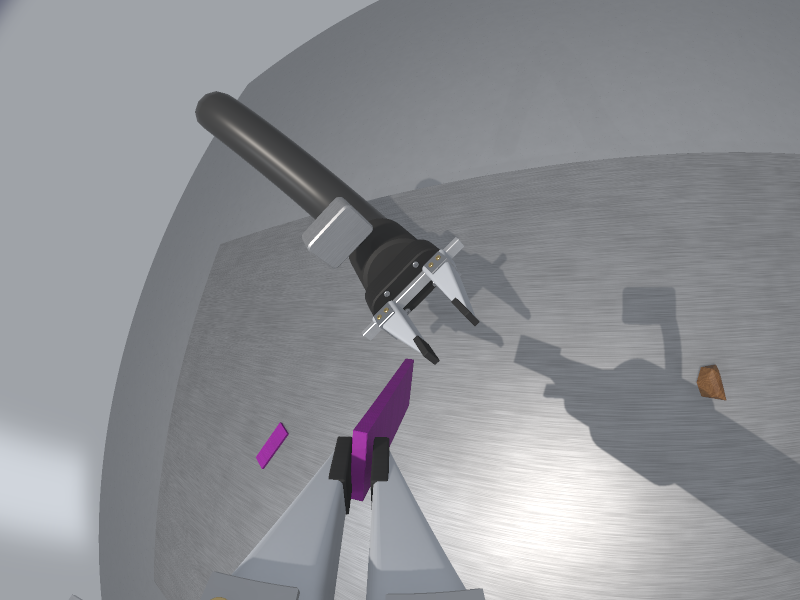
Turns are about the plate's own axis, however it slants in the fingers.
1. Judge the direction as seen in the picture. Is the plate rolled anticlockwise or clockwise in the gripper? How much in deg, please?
clockwise, 5°

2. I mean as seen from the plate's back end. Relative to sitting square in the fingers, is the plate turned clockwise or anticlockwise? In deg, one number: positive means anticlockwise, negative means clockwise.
-5

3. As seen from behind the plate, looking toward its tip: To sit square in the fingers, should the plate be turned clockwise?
no

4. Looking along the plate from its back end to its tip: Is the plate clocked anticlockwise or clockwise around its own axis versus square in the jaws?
clockwise
